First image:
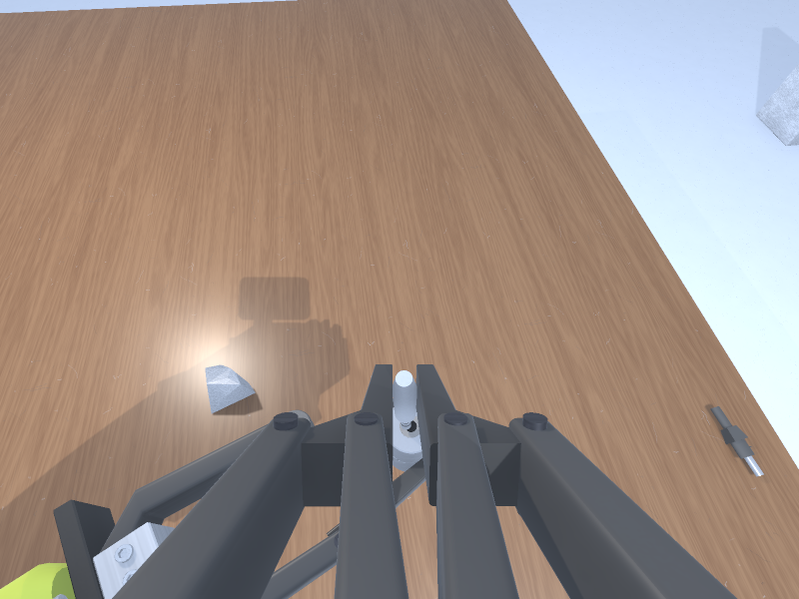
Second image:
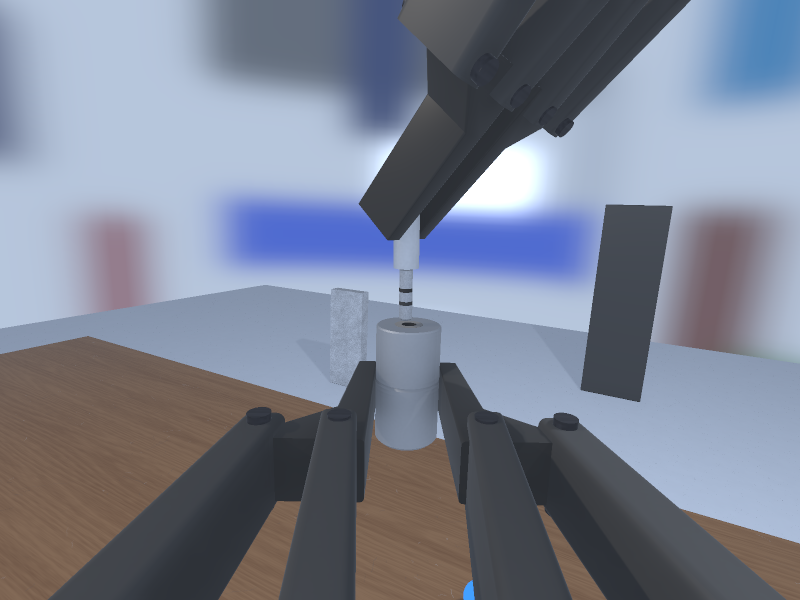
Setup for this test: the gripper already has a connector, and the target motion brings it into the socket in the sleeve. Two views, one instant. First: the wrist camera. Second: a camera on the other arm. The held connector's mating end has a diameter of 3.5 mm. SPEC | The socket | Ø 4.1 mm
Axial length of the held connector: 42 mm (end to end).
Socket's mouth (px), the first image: x=410, y=426
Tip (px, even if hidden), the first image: x=405, y=424
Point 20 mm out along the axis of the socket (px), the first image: x=413, y=407
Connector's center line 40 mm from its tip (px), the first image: x=404, y=381
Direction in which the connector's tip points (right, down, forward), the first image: [0.02, 0.53, 0.85]
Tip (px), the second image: x=405, y=319
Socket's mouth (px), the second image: x=408, y=324
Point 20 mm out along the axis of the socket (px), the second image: x=411, y=250
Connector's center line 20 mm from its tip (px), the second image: x=406, y=244
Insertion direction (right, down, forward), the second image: [-0.02, 0.98, 0.20]
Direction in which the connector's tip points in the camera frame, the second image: [-0.01, 0.97, 0.23]
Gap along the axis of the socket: 1.7 mm
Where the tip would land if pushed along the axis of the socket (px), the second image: x=405, y=325
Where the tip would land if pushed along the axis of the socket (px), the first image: x=405, y=426
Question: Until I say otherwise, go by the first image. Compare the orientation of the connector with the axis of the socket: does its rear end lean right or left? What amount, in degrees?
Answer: Left, 2°
